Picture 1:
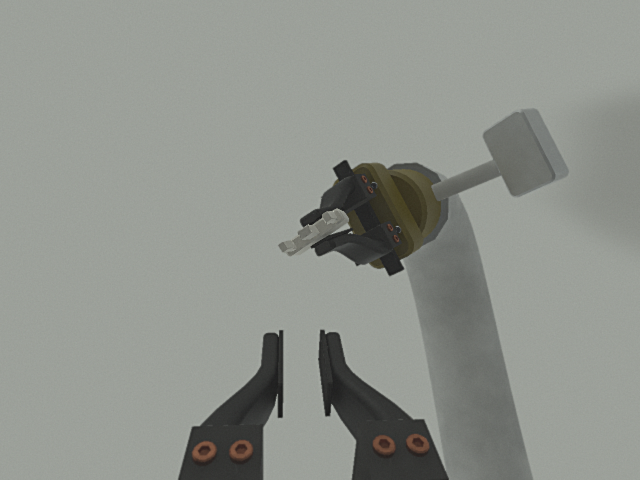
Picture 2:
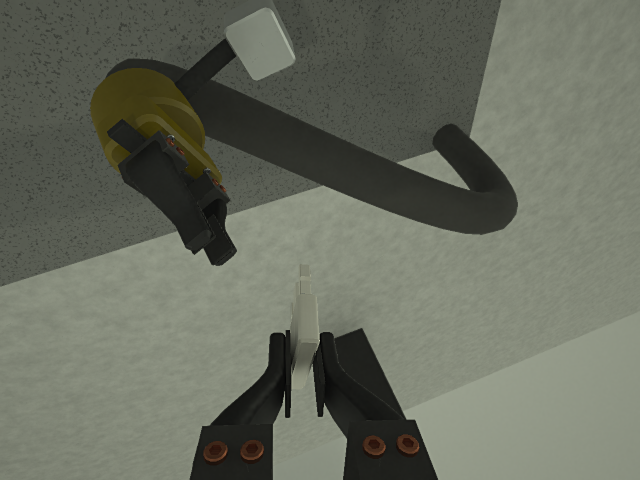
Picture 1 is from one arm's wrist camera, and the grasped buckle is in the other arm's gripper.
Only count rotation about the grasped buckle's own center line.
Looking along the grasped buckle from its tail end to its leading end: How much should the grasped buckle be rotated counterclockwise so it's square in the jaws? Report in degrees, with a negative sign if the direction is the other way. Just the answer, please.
6
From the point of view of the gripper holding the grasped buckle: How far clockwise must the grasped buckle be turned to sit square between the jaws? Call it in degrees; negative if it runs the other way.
-6
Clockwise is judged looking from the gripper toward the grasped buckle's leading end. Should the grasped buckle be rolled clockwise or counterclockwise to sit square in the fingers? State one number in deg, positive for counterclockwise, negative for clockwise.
6
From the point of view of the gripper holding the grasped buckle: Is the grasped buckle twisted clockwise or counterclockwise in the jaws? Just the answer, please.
clockwise
